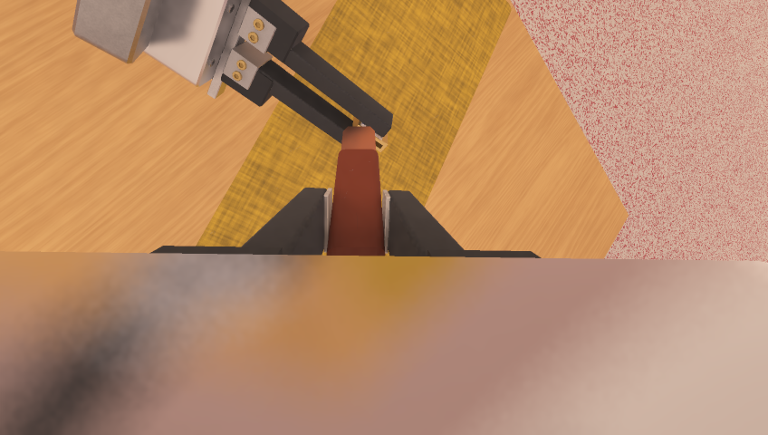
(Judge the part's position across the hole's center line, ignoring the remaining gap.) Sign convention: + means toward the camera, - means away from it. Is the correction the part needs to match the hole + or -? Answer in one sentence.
The correction is -.

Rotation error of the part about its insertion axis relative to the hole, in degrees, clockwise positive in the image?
-36

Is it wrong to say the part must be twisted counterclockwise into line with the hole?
Yes

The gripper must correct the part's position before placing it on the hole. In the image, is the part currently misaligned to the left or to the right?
To the left

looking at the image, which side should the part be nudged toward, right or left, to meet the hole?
right

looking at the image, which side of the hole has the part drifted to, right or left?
left

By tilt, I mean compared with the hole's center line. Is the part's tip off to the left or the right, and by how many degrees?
The left, 2°

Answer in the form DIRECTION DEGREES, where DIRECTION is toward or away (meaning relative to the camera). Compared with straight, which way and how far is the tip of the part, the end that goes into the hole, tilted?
away 4
